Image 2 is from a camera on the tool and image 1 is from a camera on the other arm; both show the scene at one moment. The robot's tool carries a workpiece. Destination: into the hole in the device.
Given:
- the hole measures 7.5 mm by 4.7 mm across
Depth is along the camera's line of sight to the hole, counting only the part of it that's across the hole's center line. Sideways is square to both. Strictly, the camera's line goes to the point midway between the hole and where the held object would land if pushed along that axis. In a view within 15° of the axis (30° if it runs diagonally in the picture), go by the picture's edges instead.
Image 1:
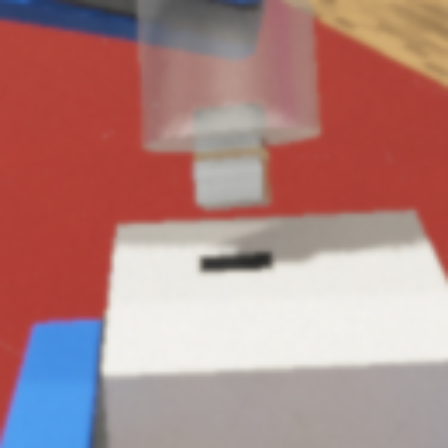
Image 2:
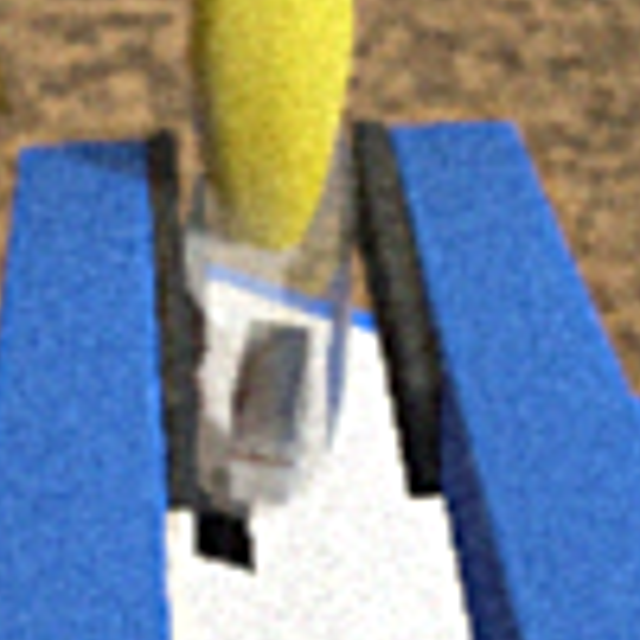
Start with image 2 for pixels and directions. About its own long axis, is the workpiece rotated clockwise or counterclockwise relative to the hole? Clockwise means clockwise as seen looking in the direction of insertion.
clockwise
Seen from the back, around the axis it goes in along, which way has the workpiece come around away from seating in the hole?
Clockwise
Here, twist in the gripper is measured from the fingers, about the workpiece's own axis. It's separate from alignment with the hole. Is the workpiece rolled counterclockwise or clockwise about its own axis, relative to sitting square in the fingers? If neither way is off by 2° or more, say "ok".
clockwise
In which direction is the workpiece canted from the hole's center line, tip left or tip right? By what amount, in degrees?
24° right
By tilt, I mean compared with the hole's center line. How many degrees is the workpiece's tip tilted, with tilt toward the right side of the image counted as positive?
24°
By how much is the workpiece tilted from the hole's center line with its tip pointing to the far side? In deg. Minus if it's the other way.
20
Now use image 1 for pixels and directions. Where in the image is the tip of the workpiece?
(233, 204)
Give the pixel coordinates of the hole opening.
(235, 262)
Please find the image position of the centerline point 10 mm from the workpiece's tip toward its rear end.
(229, 104)
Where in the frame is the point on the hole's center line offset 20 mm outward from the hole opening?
(228, 68)
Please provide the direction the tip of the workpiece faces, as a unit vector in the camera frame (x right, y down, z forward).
[0.04, 0.99, -0.16]
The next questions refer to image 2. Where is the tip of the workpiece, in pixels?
(270, 462)
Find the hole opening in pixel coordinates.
(221, 516)
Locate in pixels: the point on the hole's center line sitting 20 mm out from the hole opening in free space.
(396, 335)
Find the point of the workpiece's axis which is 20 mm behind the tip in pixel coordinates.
(270, 245)
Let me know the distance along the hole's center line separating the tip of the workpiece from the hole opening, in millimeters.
6.2
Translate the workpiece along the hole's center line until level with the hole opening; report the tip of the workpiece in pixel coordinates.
(219, 515)
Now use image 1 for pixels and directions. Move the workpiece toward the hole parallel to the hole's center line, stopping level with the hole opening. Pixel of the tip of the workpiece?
(236, 262)
